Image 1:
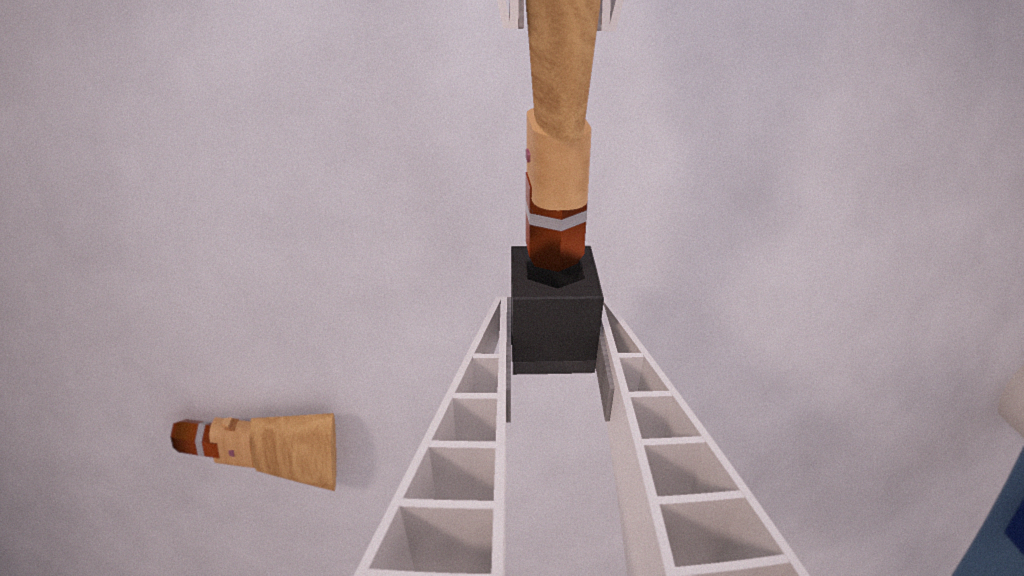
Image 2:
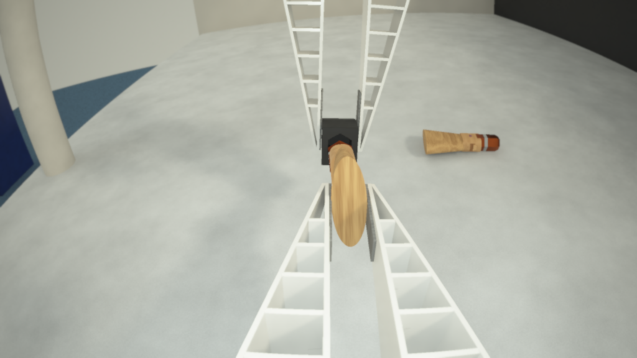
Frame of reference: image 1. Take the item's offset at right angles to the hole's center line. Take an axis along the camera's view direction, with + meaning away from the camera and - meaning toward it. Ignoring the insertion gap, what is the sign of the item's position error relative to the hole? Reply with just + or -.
+
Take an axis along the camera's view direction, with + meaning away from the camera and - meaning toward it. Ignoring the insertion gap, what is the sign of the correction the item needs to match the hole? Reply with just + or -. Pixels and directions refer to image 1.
-
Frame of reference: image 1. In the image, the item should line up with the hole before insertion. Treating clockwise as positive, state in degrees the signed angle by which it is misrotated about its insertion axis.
-5°
